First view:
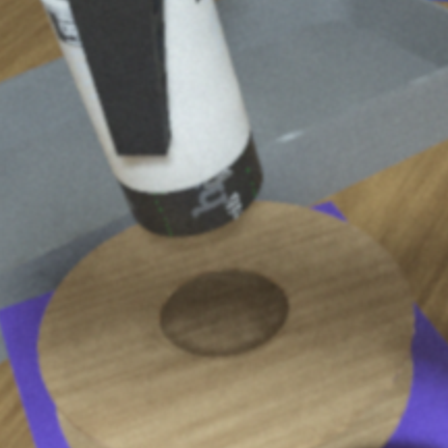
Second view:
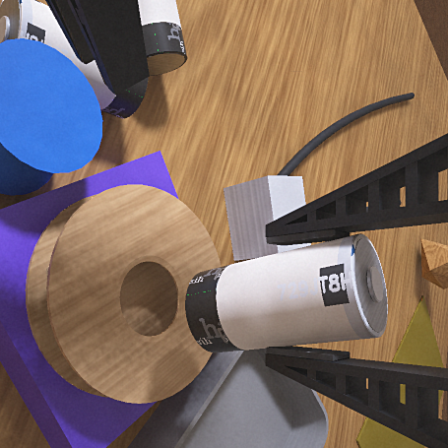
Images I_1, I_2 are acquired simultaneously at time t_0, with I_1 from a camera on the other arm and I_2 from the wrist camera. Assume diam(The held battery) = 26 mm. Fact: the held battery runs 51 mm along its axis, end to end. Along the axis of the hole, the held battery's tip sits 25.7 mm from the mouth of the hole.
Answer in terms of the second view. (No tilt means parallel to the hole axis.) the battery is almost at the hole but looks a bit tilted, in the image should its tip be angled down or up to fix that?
its tip should be angled up.
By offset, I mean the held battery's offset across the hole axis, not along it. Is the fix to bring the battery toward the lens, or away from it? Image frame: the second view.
Toward the lens, 3 mm.
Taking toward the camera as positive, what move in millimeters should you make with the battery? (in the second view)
3 mm
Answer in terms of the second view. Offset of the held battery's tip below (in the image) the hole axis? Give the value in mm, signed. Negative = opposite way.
5
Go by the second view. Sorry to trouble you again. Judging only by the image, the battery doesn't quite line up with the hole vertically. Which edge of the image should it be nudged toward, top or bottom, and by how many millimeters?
Top, 5 mm
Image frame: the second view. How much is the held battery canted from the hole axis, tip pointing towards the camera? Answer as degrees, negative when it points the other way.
7
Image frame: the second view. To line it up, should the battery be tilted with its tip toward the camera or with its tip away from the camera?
Tilt it 7° with its tip away from the camera.
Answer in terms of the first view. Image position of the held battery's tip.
[196, 189]
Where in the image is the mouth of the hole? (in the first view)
[223, 307]
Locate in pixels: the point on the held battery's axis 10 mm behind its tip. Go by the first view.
[182, 149]
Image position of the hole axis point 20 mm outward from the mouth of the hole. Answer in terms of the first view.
[211, 229]
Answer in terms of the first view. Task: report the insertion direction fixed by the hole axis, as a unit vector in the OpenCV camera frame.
[0.04, 0.73, 0.68]
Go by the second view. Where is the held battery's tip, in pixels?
[211, 311]
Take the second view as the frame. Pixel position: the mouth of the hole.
[152, 298]
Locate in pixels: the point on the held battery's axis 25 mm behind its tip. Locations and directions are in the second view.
[281, 299]
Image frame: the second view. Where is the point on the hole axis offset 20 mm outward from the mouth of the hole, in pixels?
[191, 296]
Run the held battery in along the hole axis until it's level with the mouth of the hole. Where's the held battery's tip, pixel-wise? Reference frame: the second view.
[159, 312]
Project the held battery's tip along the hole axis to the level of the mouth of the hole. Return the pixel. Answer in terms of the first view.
[212, 291]
